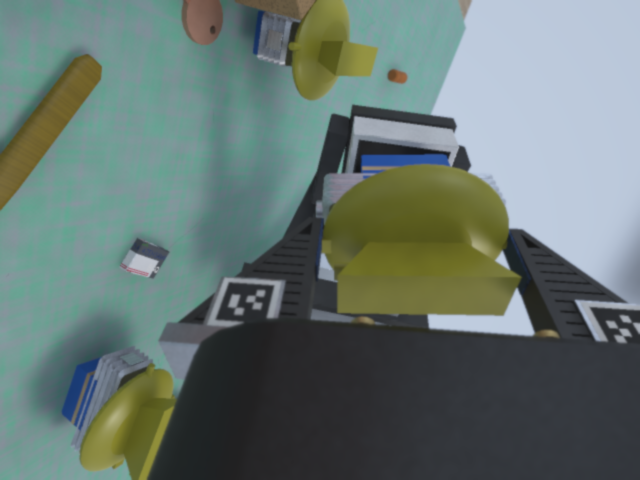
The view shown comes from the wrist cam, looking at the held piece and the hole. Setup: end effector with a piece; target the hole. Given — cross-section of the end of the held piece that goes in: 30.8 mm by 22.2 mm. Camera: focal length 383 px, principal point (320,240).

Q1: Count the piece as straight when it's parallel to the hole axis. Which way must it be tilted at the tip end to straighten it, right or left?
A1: right
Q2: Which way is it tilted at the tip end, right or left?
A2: left
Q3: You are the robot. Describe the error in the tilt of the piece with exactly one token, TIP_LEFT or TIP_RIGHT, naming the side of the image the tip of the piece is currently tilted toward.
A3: TIP_LEFT
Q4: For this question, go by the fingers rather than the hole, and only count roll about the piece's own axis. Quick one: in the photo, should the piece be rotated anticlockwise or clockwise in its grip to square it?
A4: It should be rotated clockwise in its grip.
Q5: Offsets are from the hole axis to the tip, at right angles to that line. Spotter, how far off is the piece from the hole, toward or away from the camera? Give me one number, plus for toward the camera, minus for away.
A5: +2 mm
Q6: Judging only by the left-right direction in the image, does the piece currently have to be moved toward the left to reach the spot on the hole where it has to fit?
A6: Yes
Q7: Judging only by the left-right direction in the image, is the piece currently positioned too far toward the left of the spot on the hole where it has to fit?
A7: No
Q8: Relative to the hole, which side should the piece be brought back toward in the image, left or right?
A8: Left
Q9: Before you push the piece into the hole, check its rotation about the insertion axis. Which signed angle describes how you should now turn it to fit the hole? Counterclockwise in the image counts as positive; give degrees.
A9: -7.5°
